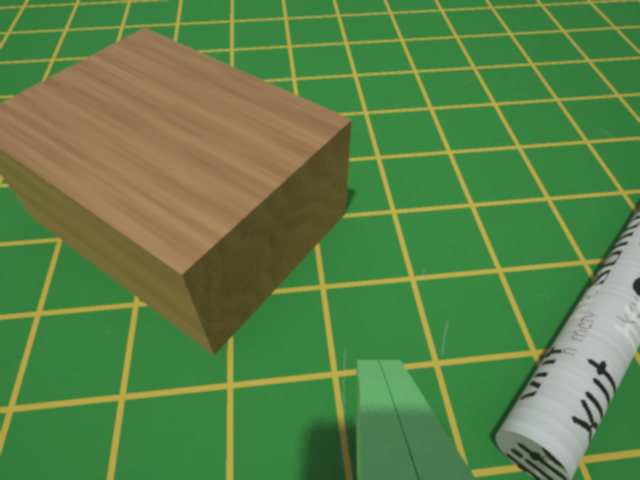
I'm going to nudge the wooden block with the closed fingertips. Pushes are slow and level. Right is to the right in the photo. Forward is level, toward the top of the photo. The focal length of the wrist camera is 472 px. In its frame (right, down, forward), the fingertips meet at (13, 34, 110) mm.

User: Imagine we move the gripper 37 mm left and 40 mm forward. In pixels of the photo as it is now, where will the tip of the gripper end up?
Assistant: (235, 250)

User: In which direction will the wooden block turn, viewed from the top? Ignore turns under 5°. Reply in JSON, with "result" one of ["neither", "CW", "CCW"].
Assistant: {"result": "neither"}
